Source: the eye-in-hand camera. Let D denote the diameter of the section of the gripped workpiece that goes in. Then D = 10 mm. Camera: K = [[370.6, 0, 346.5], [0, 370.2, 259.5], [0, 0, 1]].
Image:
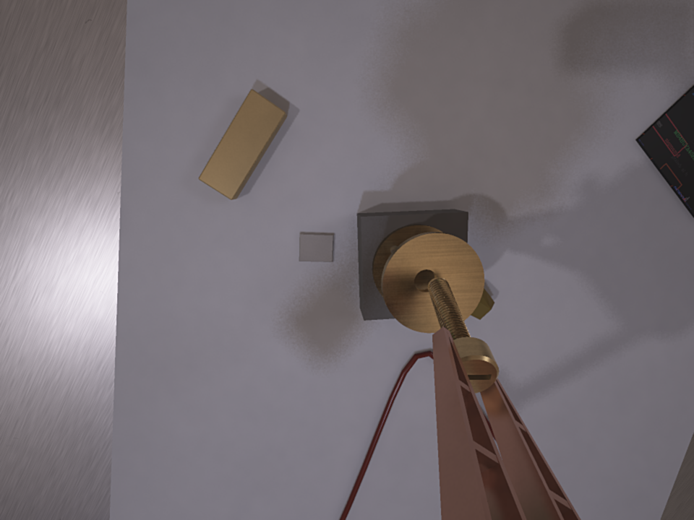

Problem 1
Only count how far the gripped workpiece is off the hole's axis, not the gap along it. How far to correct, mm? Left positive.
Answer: 4.4 mm
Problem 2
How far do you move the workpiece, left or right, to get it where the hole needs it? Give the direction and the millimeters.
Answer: 4.4 mm left
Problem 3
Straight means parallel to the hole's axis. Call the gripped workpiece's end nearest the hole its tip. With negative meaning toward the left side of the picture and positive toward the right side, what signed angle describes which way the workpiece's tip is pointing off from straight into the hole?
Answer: +4°
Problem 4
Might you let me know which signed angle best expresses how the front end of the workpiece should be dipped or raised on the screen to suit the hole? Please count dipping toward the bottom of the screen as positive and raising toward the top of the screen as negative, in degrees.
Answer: +19°
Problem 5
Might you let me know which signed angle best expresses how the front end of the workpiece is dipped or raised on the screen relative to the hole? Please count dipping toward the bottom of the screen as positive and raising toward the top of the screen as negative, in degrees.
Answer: -19°
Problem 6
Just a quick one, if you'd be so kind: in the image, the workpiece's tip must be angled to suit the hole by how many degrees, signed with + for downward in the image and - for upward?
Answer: +19°
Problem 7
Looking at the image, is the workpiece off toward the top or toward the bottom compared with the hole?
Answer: It's off toward the bottom of the image.
